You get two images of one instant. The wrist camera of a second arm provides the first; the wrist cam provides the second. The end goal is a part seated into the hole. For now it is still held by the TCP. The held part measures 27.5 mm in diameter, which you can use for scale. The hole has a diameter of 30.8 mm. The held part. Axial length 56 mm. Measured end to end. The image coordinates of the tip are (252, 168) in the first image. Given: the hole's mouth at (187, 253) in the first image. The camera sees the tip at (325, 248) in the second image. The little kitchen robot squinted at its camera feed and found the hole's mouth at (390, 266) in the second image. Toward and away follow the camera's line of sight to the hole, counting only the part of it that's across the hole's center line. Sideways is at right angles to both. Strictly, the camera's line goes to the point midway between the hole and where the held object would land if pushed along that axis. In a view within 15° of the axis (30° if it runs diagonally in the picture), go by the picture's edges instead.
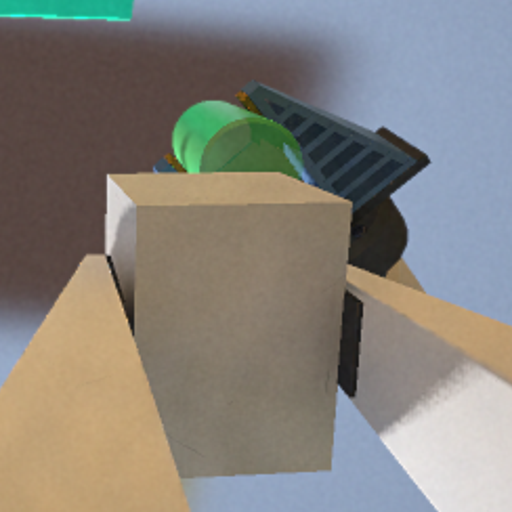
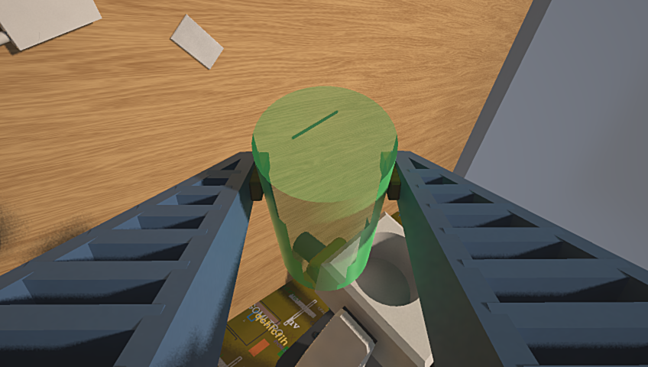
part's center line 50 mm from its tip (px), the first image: (215, 141)
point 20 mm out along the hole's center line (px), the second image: (404, 243)

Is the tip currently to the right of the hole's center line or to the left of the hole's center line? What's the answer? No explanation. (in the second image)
left
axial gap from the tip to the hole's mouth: 26.6 mm

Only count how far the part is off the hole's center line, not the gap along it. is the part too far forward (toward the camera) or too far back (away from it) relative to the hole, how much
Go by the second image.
too far forward, 17.6 mm

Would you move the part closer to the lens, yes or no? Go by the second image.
No
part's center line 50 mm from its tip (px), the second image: (324, 156)

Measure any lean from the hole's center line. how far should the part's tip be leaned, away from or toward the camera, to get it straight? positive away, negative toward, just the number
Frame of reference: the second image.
-7°

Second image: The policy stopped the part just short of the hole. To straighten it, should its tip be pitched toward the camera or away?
Its tip should be pitched toward the camera.
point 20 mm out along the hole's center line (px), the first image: (164, 230)
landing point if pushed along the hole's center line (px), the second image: (317, 279)
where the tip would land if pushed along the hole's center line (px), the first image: (297, 188)
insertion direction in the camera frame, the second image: [-0.10, 0.58, 0.81]

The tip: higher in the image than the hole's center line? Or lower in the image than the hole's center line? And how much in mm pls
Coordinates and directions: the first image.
higher, 14.8 mm

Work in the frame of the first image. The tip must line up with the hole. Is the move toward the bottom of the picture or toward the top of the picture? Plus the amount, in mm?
down, 14.8 mm
